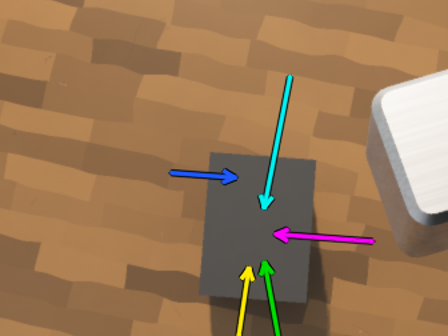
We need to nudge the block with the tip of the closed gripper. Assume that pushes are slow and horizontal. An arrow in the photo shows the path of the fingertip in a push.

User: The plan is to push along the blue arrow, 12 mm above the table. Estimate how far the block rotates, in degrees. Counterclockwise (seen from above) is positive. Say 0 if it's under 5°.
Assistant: -26
